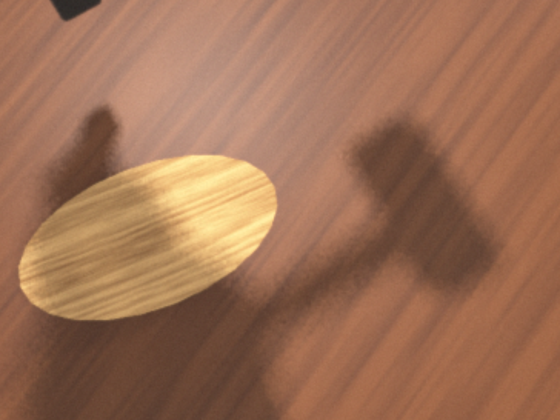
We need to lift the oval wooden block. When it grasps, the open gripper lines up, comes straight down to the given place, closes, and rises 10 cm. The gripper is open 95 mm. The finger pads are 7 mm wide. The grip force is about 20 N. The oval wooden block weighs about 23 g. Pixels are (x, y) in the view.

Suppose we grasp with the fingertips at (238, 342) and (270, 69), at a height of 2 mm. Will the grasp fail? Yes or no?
Yes
